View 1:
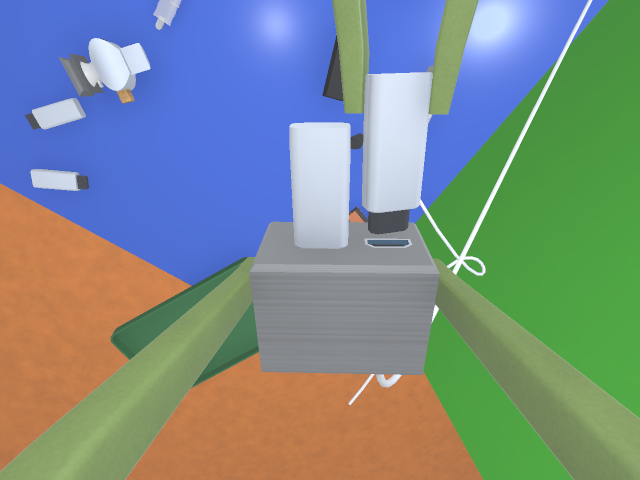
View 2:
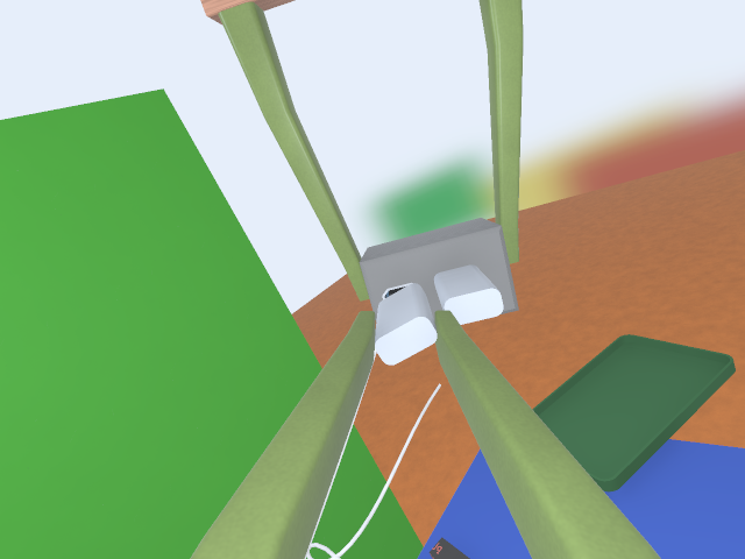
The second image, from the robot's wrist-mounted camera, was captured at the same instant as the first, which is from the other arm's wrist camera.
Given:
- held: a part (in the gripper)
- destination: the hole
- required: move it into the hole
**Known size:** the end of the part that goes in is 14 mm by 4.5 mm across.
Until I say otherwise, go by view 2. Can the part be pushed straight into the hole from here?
Not yet. Turn the part 16° clockwise, as seen from its tail end. Then slide it straight in.
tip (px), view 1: (389, 230)
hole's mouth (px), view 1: (388, 243)
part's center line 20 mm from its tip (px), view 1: (392, 174)
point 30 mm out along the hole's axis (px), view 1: (395, 159)
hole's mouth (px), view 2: (401, 293)
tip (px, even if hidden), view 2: (401, 296)
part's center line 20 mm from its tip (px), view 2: (403, 311)
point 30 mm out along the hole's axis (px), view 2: (401, 314)
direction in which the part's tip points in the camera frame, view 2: [0.04, -0.24, 0.97]
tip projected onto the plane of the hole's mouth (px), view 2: (401, 293)
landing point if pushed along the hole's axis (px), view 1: (387, 243)
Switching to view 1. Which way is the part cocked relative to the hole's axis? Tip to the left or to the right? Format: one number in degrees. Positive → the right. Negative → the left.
1
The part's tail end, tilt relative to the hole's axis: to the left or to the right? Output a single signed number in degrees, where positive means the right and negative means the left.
-1
